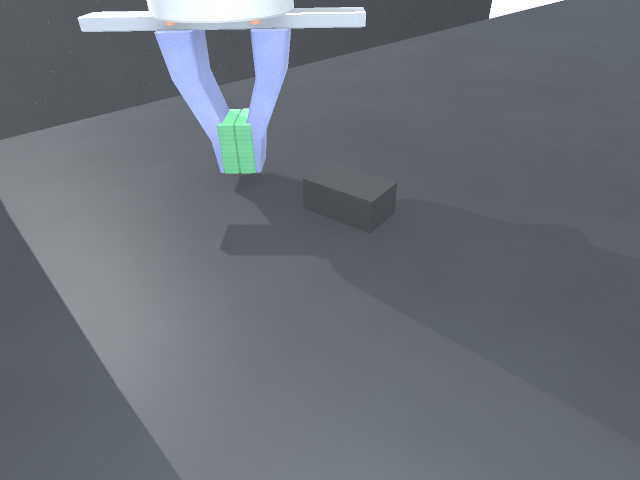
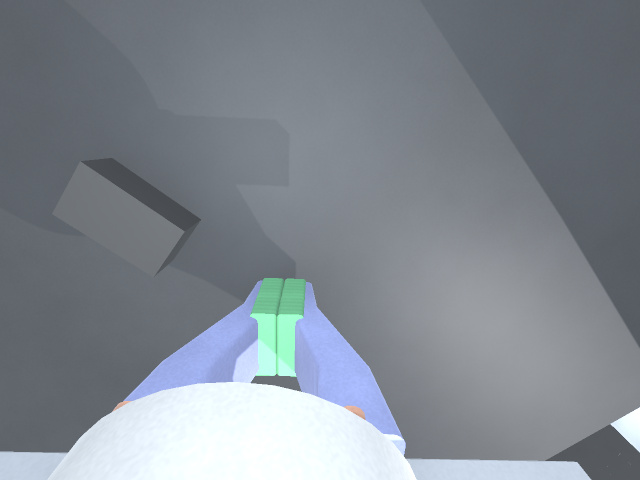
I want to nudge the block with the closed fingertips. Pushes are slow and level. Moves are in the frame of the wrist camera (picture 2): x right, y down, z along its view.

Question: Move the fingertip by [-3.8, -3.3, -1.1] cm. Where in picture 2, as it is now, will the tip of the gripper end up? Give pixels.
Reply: [176, 221]

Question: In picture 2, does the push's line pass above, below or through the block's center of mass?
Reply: Above it

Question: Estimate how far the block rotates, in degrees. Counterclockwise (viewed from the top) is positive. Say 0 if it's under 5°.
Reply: 29
